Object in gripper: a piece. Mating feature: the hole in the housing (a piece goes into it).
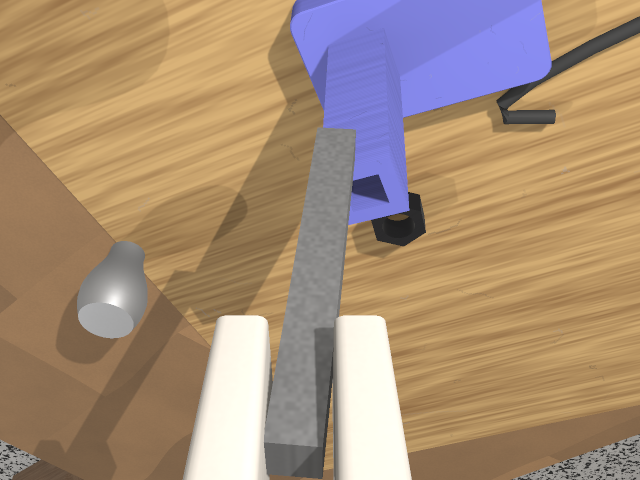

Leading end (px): (336,144)
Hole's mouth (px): (365,193)
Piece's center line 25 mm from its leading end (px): (325,227)
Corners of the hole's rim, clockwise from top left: (340,183), (378,174), (389,202), (353,211)
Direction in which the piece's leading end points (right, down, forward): [0.09, -0.67, 0.73]
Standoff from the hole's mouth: 0 mm
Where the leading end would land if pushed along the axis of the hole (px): (336,143)
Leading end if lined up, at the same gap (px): (365,194)
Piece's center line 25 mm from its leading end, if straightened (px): (332,230)

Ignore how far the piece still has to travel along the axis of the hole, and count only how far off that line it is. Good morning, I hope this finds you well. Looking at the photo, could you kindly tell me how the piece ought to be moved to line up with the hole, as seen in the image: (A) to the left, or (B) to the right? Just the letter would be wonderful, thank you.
B

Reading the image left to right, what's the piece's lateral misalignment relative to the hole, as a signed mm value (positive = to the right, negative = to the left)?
-6 mm

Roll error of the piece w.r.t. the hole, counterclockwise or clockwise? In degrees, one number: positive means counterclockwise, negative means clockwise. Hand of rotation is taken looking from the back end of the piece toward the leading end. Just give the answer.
-20

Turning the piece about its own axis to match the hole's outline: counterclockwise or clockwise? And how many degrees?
20° counterclockwise

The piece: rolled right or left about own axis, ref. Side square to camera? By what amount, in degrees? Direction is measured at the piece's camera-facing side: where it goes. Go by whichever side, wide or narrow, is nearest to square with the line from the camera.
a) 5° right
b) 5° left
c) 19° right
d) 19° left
b

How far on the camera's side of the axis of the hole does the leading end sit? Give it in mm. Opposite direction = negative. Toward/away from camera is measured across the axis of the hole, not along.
+13

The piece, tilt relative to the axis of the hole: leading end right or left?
Right

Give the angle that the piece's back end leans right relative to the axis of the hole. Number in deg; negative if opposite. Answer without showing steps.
-3

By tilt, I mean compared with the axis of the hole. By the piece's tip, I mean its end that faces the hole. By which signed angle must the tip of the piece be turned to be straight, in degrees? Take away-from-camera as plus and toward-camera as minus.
-2°

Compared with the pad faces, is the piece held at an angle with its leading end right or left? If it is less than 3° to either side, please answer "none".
Right
